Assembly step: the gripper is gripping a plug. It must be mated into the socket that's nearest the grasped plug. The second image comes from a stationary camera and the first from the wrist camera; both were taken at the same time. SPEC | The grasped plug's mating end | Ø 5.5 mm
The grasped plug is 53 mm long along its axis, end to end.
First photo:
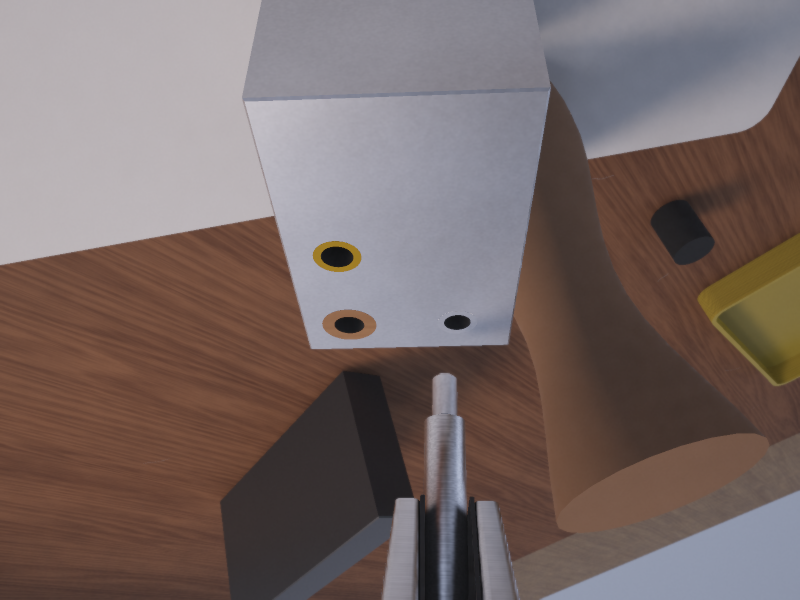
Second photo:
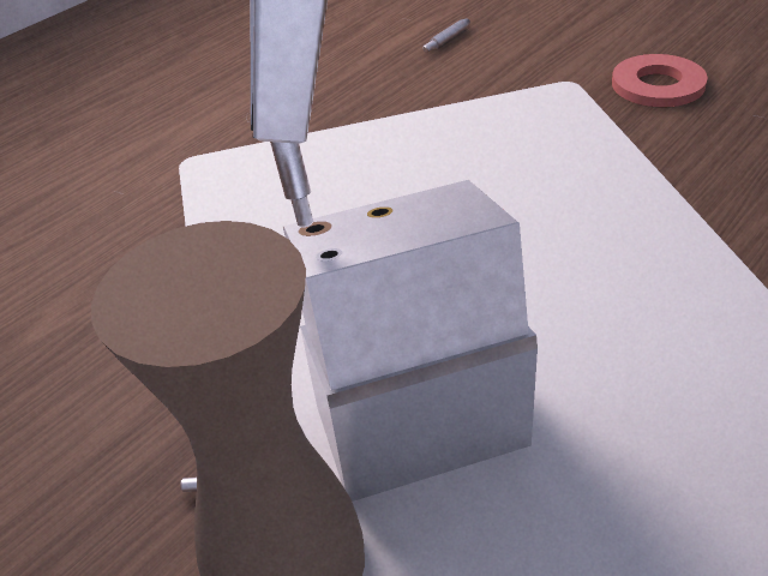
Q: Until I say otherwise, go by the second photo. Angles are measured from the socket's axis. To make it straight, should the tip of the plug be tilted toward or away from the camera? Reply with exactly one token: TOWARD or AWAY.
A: AWAY
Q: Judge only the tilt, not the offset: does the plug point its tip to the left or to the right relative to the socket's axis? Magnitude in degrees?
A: 2.2° right
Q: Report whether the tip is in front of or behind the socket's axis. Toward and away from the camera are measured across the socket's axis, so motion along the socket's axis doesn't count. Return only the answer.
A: Behind
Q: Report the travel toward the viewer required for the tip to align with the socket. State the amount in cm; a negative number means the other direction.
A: +0.3
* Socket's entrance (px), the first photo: (457, 322)
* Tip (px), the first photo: (444, 376)
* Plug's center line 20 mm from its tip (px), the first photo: (445, 462)
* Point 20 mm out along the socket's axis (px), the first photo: (462, 401)
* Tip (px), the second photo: (306, 225)
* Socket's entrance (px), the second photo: (329, 254)
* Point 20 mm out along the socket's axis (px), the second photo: (317, 199)
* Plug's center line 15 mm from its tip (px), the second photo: (295, 182)
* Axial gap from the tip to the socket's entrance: 1.1 cm
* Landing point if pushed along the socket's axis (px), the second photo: (312, 254)
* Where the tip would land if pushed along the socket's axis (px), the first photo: (442, 335)
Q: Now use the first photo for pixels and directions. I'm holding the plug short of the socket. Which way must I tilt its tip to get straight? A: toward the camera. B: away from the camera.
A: B
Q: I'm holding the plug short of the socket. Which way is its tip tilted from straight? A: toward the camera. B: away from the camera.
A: A
